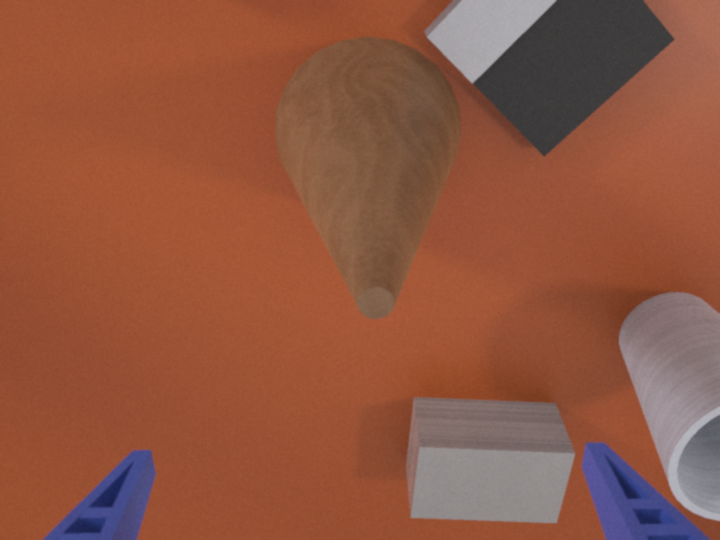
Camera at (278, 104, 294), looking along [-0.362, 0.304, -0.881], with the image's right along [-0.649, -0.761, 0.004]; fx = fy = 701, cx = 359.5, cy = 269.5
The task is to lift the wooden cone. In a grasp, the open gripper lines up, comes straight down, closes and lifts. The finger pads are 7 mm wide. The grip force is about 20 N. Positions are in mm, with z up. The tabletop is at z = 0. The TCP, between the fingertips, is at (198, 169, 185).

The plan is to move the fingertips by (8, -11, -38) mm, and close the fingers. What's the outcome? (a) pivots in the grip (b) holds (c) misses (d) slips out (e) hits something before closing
c

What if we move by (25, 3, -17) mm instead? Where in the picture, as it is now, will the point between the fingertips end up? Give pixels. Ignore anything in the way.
(283, 345)

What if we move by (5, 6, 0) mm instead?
(331, 459)

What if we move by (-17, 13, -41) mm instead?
(371, 409)

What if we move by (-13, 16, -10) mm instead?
(352, 493)
